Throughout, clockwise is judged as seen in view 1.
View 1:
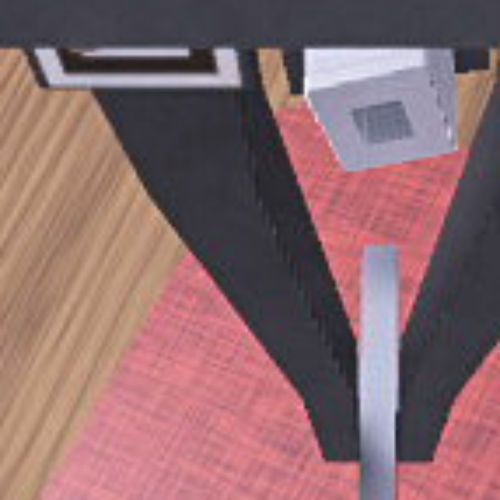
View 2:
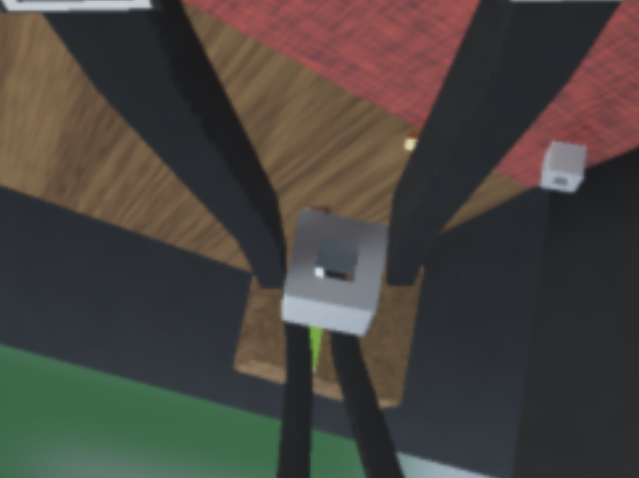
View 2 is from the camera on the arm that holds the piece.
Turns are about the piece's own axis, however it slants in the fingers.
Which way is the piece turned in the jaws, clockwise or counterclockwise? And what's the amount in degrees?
11° counterclockwise
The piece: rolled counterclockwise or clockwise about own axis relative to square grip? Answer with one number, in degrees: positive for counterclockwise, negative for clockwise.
+11
